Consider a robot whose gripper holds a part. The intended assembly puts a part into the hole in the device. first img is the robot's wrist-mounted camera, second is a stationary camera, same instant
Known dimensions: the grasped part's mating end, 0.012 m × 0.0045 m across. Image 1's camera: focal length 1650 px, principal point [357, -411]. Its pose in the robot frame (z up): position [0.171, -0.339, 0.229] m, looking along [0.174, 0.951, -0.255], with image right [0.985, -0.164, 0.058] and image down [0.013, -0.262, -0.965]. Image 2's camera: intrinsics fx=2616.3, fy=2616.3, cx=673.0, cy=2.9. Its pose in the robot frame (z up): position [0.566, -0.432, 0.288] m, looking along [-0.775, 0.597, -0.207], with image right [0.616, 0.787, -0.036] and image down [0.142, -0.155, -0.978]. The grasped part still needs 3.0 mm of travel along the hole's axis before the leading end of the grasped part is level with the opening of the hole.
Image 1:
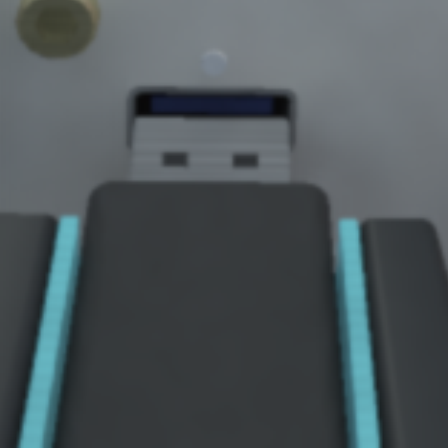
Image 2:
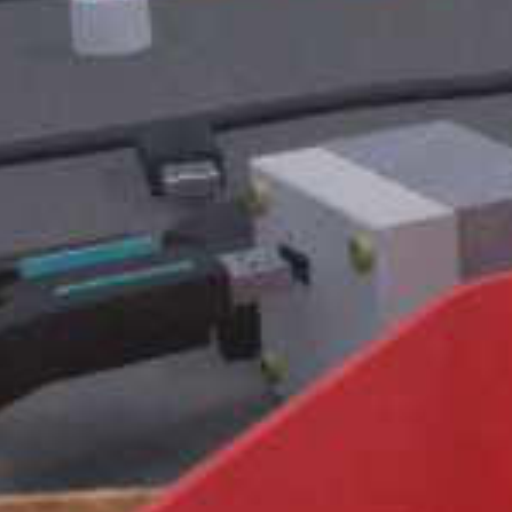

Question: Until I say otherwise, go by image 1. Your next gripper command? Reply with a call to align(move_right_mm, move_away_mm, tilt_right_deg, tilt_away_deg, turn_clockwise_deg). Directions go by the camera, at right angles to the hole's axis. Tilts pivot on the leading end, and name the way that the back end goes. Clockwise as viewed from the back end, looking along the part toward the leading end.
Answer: align(0.0, 0.0, 0, 0, 0)
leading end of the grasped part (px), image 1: [210, 142]
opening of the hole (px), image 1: [211, 120]
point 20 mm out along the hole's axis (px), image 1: [205, 286]
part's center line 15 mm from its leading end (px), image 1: [206, 267]
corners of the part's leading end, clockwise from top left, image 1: [134, 115], [288, 118], [285, 168], [133, 166]
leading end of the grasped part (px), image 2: [278, 267]
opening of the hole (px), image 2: [294, 264]
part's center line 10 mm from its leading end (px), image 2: [224, 279]
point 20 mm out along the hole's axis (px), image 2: [185, 287]
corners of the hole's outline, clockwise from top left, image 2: [278, 242], [308, 259], [310, 287], [280, 269]
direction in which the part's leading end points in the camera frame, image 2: [0.84, -0.14, 0.52]
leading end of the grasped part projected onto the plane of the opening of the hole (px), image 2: [294, 264]
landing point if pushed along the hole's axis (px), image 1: [211, 120]
